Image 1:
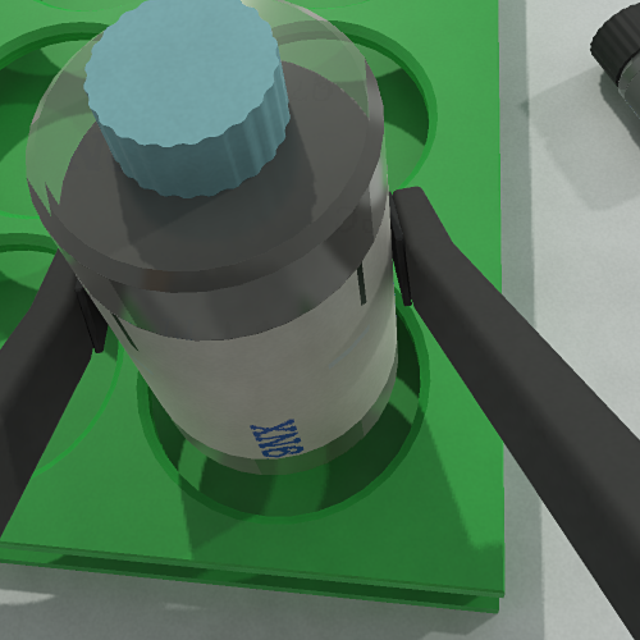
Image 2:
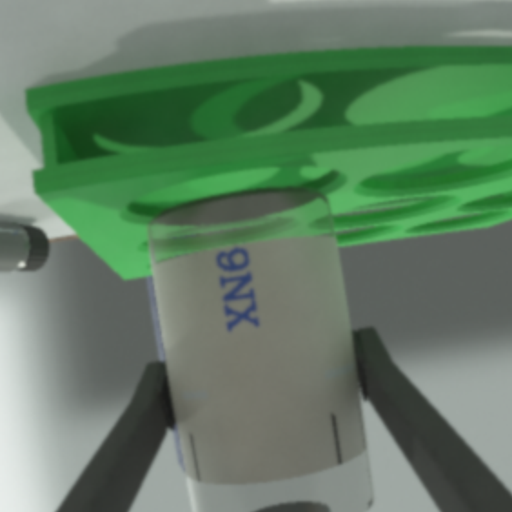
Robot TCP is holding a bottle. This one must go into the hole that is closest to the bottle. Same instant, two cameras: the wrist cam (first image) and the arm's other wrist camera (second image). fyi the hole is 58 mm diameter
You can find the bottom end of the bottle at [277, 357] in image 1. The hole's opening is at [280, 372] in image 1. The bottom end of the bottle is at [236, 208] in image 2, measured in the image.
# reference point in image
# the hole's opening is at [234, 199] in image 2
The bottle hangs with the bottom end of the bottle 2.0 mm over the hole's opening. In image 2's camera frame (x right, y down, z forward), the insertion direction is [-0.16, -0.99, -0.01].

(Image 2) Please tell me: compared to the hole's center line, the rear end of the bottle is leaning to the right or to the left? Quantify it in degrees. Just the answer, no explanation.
Left, 0.3°
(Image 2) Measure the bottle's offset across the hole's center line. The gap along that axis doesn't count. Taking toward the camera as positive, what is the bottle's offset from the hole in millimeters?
-3 mm
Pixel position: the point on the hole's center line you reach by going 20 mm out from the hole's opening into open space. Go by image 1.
[267, 334]
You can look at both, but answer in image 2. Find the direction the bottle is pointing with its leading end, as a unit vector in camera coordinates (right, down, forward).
[-0.16, -0.99, -0.01]
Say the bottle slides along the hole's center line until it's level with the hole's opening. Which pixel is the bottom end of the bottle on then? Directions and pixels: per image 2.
[235, 201]
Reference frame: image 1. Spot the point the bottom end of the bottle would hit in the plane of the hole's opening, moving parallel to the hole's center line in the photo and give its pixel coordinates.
[278, 360]
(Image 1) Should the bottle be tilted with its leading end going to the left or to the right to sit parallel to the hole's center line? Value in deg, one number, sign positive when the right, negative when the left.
0.4
